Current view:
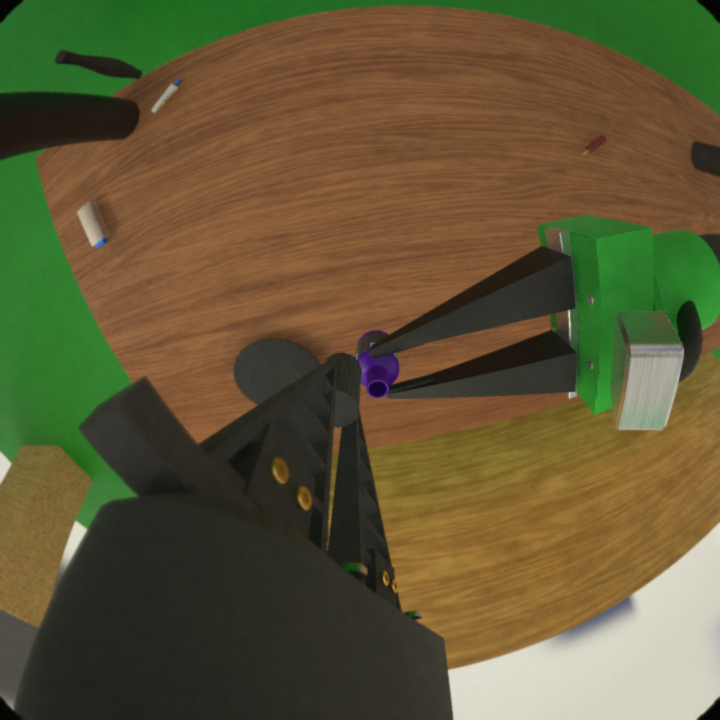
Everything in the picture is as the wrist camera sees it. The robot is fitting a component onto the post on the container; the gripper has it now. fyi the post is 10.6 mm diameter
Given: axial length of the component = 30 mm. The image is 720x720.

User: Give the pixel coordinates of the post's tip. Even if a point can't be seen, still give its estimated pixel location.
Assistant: (377, 389)
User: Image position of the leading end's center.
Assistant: (342, 369)
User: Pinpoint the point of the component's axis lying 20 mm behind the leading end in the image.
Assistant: (338, 394)
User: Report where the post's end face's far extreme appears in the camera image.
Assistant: (376, 398)
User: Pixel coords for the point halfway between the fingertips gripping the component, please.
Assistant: (341, 388)
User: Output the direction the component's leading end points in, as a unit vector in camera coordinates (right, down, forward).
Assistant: [0.03, -0.46, 0.89]
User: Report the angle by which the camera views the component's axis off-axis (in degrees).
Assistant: 29.9
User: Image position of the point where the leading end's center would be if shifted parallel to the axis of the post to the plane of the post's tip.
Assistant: (342, 368)
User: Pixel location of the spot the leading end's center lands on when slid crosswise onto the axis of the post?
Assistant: (377, 390)
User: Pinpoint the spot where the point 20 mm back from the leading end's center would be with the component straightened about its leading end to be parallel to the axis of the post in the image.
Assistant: (338, 394)
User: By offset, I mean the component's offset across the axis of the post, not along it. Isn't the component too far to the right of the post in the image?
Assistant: No
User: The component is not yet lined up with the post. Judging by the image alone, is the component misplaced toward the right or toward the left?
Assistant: Toward the left
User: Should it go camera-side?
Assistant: No.
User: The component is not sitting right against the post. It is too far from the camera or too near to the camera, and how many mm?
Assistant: Too near to the camera, by 10 mm.
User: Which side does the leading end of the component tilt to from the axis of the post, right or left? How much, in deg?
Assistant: 0.0°
